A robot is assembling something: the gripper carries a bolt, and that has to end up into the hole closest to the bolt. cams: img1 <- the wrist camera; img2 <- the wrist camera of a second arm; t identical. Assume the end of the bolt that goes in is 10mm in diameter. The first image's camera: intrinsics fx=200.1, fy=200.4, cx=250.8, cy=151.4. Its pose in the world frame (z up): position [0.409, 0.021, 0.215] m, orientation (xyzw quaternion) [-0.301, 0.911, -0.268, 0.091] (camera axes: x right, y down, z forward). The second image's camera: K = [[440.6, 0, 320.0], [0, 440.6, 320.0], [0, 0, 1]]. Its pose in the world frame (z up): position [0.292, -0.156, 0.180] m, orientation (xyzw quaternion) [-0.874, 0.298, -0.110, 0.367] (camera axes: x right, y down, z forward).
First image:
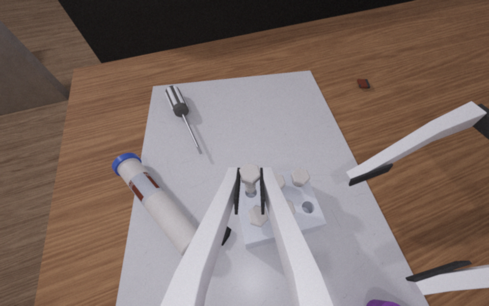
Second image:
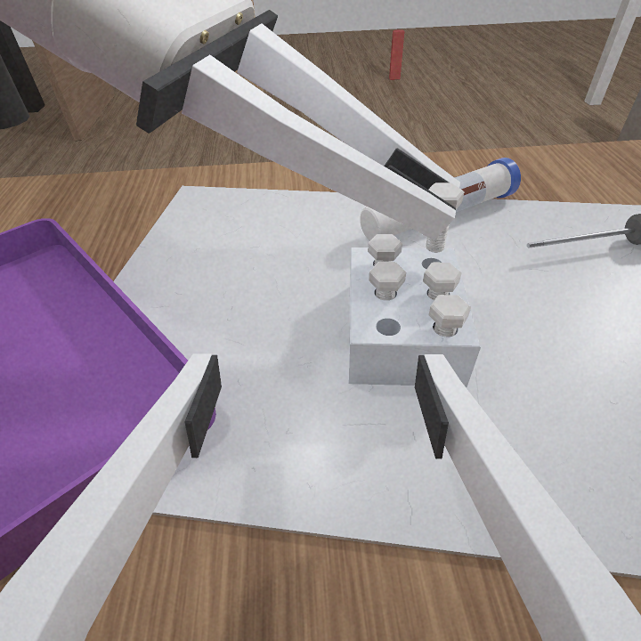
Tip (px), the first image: (250, 188)
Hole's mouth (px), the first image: (251, 192)
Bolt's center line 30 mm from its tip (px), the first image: (250, 173)
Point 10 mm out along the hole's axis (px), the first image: (251, 188)
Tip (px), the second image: (434, 247)
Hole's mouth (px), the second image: (432, 264)
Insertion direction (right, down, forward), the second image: [0.03, 0.71, 0.71]
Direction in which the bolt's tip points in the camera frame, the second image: [0.03, 0.71, 0.71]
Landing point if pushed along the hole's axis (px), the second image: (431, 263)
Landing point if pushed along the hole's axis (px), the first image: (250, 192)
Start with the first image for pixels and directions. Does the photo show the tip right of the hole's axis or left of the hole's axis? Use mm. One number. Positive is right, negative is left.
-1
